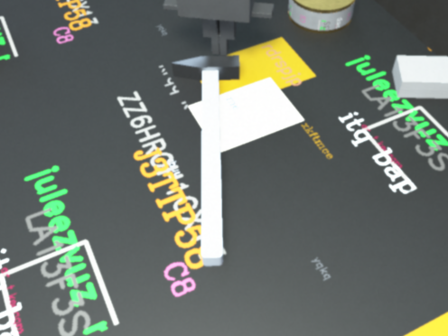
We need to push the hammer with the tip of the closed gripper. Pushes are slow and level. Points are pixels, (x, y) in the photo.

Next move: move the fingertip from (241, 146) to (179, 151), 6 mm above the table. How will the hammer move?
It slides, and turns clockwise by about 25° (seen from above).

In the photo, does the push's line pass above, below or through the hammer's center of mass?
Below it

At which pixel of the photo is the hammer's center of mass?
(212, 81)

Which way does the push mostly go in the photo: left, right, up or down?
left
